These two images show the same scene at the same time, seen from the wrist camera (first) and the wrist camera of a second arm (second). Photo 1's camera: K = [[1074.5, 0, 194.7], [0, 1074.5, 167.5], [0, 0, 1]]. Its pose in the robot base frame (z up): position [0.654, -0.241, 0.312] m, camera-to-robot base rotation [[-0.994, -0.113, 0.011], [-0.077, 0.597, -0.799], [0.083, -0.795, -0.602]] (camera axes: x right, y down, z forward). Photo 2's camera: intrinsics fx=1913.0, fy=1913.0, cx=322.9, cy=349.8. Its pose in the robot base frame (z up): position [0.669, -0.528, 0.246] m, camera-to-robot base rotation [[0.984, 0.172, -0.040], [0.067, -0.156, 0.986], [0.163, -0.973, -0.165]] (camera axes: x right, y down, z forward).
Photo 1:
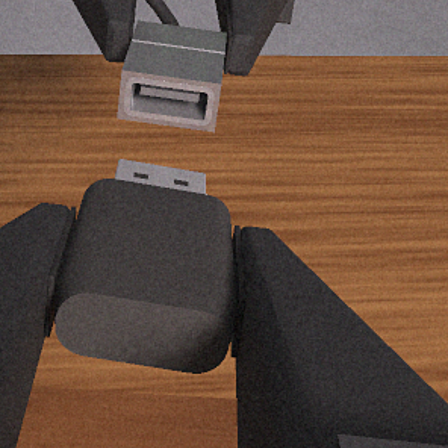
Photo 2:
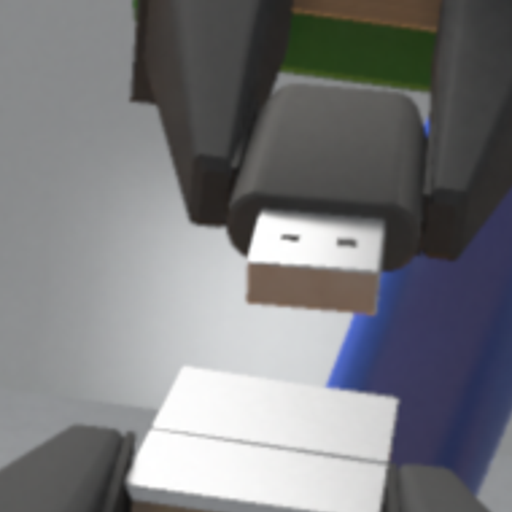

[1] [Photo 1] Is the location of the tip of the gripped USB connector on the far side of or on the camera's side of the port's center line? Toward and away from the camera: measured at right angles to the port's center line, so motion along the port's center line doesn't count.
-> camera's side
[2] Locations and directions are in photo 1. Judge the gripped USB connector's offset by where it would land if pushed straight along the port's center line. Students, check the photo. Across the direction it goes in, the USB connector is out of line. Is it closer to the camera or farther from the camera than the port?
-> Closer
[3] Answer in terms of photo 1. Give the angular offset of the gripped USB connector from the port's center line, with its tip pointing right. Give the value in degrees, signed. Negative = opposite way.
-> -1.4
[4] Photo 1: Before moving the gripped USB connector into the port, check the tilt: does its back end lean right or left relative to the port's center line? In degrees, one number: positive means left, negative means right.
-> -1.4
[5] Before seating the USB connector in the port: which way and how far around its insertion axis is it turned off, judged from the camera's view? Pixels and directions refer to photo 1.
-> clockwise 2.7°
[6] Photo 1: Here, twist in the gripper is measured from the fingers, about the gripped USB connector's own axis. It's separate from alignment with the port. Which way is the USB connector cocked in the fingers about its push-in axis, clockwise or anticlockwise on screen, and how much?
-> clockwise, 3.2°
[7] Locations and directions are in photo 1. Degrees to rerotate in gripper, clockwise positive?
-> -3.2°
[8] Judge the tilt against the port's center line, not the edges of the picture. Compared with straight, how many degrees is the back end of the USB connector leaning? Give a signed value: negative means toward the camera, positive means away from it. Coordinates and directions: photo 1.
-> -9.5°
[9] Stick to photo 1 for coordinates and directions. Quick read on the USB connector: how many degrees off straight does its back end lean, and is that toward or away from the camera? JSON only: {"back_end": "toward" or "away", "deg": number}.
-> {"back_end": "toward", "deg": 9.5}
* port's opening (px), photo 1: [168, 101]
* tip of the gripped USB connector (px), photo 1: [160, 180]
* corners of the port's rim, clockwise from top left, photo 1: [132, 82], [208, 93], [204, 120], [129, 110]
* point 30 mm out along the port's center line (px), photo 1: [150, 191]
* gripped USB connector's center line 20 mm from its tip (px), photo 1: [153, 237]
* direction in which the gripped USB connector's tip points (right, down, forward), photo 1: [0.01, -0.32, 0.95]
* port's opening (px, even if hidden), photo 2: [283, 436]
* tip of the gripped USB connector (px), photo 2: [312, 288]
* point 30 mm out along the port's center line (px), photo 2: [320, 321]
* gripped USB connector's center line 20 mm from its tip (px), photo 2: [328, 202]
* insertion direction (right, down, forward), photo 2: [-0.09, 0.31, -0.95]
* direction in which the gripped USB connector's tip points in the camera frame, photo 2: [-0.08, 0.46, -0.88]
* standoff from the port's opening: 31.3 mm
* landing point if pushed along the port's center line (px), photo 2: [271, 403]
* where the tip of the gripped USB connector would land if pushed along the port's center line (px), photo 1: [177, 88]
